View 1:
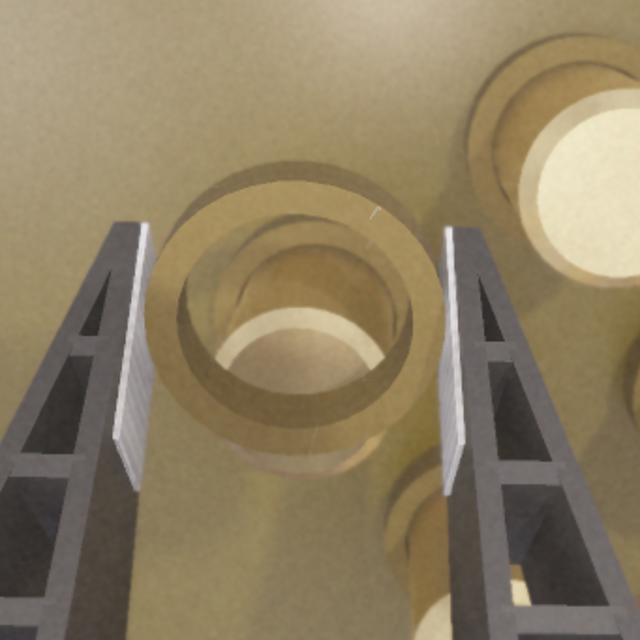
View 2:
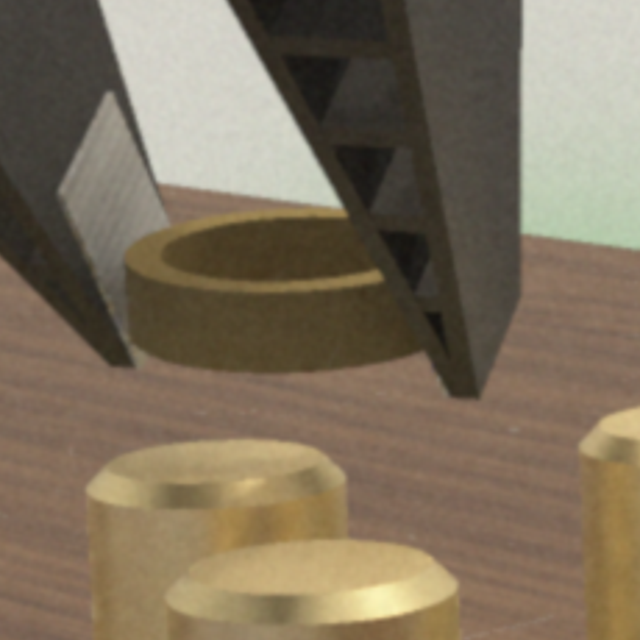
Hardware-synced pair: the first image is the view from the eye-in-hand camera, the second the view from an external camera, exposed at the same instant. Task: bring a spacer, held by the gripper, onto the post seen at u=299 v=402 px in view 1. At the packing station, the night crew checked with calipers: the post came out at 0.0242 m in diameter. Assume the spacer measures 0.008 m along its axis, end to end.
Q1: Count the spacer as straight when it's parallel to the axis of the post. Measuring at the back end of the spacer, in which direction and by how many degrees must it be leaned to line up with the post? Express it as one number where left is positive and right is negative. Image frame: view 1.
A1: +4°
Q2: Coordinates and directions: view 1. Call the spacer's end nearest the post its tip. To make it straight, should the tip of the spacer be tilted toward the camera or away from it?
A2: The tip should be tilted 5° away from the camera.
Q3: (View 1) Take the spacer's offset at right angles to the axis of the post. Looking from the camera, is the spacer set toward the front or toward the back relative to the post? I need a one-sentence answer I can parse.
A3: It is set toward the front.
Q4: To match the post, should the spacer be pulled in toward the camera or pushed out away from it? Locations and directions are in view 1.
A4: Pushed out
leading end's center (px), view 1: x=297, y=296
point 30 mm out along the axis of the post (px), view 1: x=275, y=524
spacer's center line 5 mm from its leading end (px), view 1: x=296, y=314
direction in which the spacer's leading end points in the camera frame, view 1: [0.01, -0.39, 0.92]
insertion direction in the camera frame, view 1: [0.05, -0.31, 0.95]
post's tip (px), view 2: x=214, y=461
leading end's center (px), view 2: x=295, y=328
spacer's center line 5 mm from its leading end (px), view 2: x=292, y=278
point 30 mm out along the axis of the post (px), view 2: x=199, y=141
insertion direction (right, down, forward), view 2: [0.04, 0.99, 0.10]
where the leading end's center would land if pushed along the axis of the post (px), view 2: x=299, y=426
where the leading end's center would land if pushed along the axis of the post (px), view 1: x=304, y=272
